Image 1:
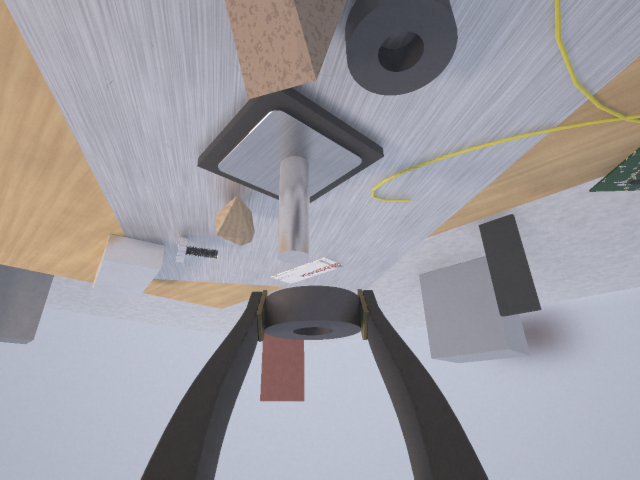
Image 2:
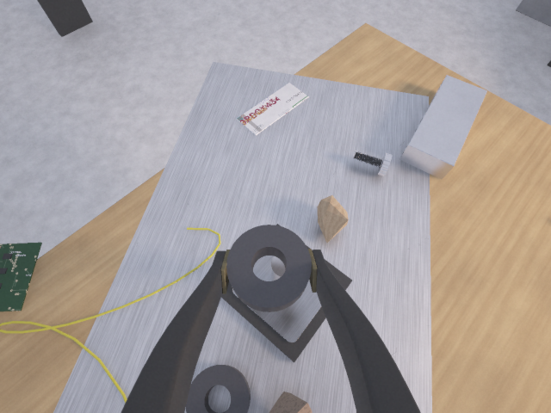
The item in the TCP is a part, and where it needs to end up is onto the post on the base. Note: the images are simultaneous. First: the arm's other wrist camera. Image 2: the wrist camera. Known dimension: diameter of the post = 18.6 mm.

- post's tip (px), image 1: (293, 257)
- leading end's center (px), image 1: (312, 300)
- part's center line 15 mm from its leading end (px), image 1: (312, 330)
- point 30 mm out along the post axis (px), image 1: (292, 309)
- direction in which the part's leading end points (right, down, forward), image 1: [-0.02, -0.90, 0.43]
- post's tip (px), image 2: (284, 263)
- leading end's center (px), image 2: (269, 271)
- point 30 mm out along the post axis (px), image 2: (286, 249)
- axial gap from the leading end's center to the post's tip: 29 mm
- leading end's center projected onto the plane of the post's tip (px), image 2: (269, 282)
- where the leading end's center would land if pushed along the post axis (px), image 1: (311, 247)
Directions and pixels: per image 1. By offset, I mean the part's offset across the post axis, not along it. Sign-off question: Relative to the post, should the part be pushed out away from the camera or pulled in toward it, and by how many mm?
Out away from the camera, 13 mm
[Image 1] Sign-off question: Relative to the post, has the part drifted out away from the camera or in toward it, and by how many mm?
In toward the camera, 13 mm
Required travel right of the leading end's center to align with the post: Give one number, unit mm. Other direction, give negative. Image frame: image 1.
-10
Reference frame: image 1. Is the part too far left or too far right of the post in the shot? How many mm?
Right, 10 mm
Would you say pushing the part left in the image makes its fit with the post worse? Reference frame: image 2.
Yes
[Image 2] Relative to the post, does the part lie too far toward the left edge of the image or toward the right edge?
It lies too far toward the left edge.
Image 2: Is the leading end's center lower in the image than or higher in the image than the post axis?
lower
